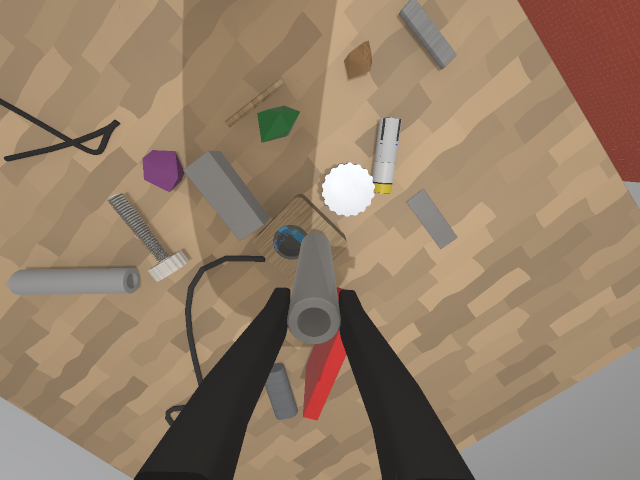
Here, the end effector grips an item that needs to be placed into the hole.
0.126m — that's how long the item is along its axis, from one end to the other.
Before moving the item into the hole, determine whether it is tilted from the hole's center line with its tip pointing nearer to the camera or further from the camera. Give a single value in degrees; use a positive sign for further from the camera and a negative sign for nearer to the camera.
0.0
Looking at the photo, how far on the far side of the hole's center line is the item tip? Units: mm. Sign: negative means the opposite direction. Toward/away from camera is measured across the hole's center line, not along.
-7.5
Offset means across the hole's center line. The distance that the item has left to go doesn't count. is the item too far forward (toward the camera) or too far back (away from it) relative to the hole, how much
too far forward, 7.5 mm
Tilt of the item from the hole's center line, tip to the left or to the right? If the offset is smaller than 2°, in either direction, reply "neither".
neither
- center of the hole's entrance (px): (291, 242)
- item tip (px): (315, 246)
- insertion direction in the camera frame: [0.00, -0.29, 0.96]
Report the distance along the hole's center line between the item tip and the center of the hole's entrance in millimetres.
Unclear from this far: about 0 to 29 mm. A closer look would help.
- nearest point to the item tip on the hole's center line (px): (289, 249)
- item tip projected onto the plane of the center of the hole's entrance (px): (315, 240)
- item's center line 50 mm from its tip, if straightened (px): (314, 266)
